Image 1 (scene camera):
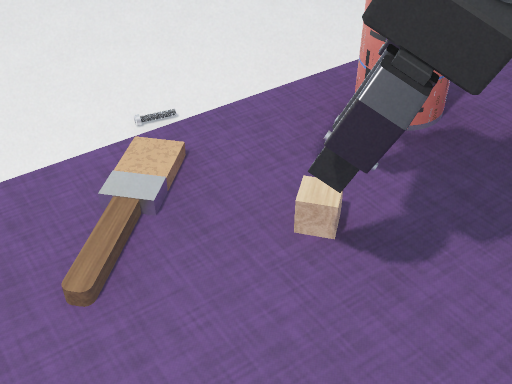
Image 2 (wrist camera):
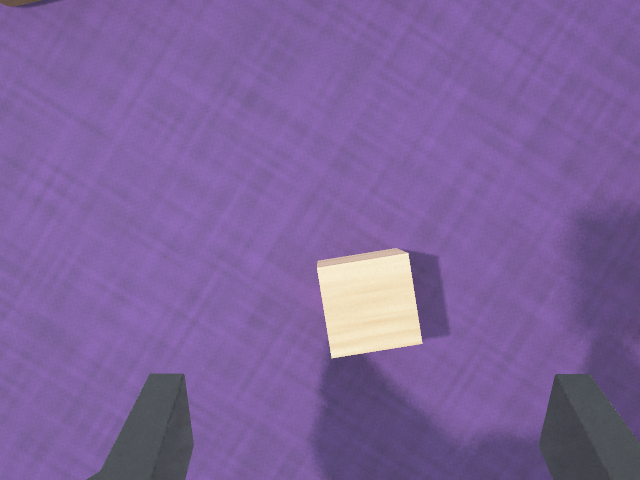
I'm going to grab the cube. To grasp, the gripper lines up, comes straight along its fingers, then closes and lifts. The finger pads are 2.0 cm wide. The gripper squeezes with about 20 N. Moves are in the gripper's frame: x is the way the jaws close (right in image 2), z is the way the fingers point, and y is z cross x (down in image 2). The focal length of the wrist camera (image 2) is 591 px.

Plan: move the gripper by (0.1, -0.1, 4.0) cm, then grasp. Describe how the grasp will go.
The fingers miss it, and close on air.

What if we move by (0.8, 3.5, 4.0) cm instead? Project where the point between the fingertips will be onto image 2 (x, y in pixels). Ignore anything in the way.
(381, 404)

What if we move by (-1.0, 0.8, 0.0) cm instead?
(322, 440)

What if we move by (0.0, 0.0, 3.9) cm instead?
(357, 307)

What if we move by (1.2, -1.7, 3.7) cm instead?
(406, 253)
